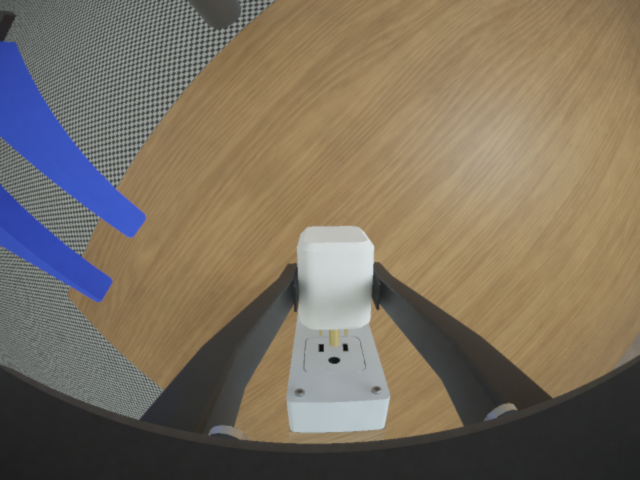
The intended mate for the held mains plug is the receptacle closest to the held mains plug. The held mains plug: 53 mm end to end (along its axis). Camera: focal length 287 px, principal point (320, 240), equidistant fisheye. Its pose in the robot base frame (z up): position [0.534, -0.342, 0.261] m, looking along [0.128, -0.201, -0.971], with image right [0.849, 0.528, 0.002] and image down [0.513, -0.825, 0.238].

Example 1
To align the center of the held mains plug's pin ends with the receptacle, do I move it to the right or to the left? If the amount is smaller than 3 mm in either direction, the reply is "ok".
ok

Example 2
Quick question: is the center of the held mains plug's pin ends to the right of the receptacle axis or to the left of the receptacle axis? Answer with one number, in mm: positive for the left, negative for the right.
0

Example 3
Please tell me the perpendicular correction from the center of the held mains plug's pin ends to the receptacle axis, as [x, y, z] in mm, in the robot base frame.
[0.1, 0.1, -0.5]

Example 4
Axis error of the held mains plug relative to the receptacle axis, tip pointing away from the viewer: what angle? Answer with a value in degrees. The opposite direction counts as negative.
0

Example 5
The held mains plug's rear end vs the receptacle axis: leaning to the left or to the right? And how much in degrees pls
0°

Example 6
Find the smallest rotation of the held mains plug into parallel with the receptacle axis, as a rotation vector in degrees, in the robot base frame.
[0, 0, 0]

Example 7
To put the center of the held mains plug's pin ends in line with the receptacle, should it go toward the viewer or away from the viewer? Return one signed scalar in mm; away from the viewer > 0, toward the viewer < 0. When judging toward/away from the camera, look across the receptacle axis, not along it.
1

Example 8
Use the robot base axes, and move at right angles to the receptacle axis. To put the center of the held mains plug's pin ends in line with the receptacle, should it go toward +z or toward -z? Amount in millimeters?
1 mm -z

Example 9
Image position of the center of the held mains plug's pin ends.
(333, 338)

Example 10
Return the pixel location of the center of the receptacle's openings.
(333, 353)

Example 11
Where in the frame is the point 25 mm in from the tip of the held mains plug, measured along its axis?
(334, 292)

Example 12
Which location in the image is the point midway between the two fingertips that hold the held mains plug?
(333, 273)

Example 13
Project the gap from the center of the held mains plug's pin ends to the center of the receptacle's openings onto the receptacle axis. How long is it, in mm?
10 mm

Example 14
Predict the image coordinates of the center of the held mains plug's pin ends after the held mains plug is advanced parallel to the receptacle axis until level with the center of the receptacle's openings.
(333, 353)
